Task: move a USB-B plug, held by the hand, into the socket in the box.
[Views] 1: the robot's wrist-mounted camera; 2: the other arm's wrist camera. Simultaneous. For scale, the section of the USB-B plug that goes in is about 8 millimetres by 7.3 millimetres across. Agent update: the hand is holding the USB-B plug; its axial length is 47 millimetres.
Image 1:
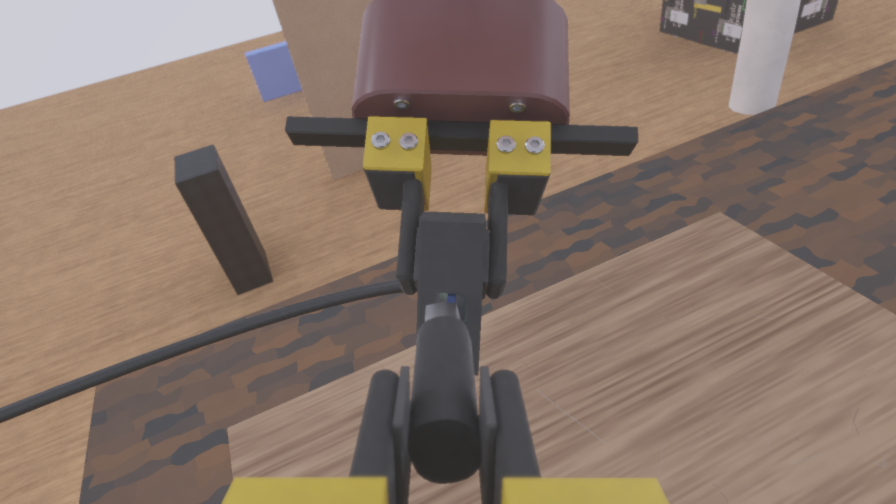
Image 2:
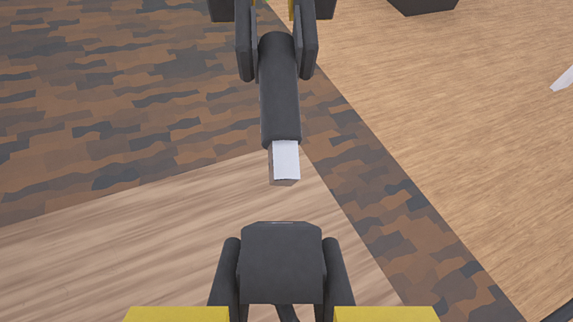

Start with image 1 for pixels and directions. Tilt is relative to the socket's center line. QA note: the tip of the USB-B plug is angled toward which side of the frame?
Left
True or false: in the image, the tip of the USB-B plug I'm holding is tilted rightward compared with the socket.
False
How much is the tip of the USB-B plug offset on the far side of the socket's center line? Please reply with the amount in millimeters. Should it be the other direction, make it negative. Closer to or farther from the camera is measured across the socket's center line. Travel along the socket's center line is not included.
-1.4
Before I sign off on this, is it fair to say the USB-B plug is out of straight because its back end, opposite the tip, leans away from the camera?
Yes
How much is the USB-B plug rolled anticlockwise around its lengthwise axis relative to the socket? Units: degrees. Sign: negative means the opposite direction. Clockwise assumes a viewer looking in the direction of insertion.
16.3
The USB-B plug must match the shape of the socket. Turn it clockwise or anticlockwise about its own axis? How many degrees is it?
clockwise, 16.3°
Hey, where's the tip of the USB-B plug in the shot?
[444, 315]
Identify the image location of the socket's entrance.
[450, 308]
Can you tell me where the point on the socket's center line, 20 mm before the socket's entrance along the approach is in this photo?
[447, 334]
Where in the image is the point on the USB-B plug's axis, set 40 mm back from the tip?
[444, 422]
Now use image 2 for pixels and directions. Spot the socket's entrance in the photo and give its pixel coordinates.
[279, 222]
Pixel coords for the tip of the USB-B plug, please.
[284, 183]
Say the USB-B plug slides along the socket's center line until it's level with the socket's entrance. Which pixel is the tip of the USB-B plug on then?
[284, 223]
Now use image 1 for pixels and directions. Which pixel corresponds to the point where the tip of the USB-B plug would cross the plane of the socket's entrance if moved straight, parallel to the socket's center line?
[446, 302]
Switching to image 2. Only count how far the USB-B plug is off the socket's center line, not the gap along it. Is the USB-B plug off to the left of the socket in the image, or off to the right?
It's off to the right.
